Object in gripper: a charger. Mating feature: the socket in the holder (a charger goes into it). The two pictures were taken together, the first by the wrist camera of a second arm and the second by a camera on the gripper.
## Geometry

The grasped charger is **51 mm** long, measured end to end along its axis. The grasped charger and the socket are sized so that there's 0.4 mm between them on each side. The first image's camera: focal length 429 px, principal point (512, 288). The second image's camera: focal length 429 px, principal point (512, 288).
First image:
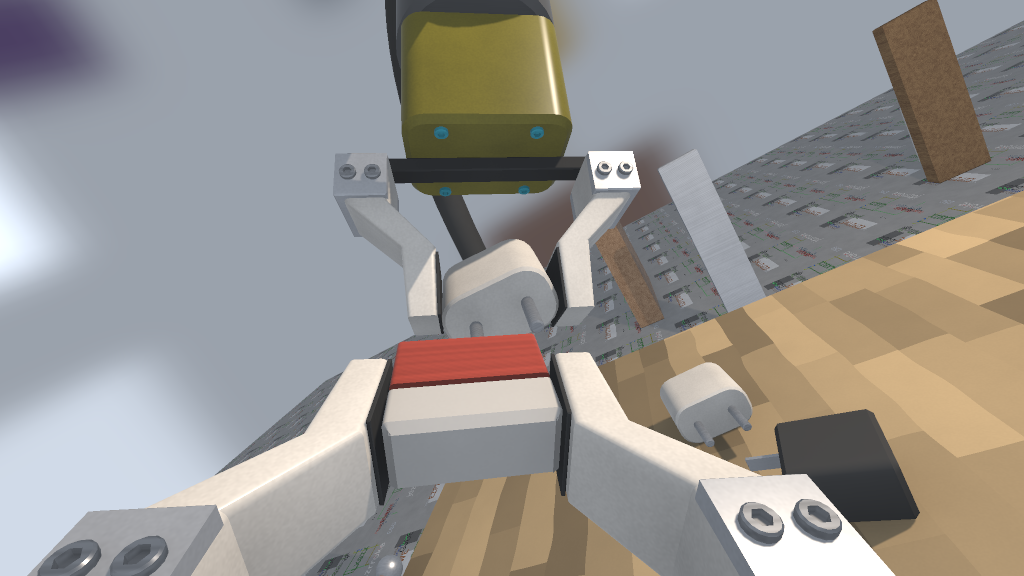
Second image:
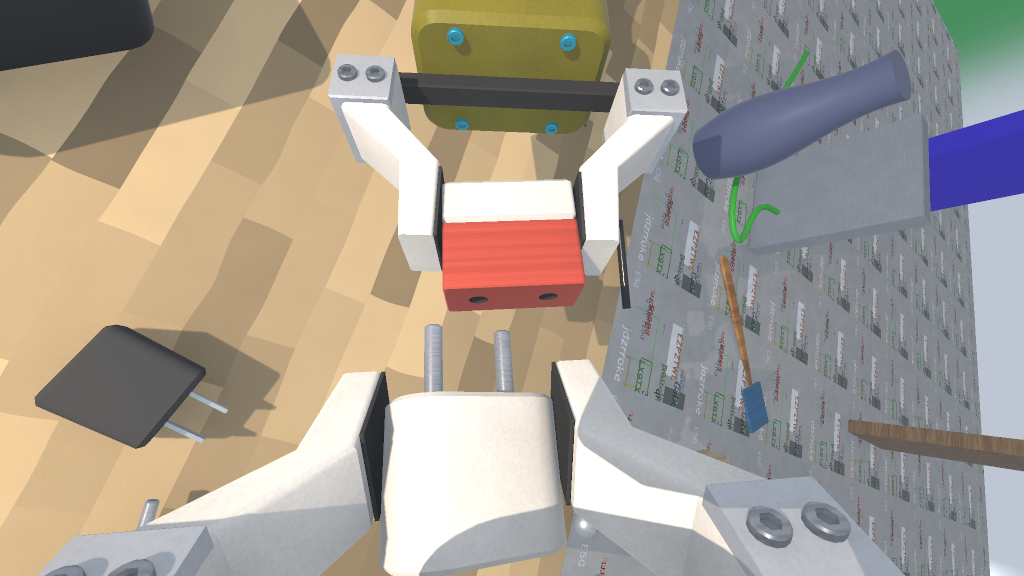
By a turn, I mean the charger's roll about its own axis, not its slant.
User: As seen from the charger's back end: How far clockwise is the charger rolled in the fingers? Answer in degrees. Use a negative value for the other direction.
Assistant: 25
